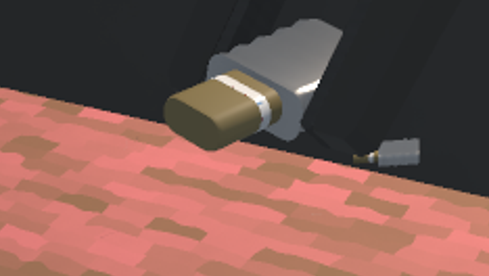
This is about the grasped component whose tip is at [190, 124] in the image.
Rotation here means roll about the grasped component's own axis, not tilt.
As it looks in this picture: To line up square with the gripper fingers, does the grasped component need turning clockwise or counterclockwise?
Counterclockwise
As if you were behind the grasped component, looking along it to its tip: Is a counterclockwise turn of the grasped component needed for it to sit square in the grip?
No
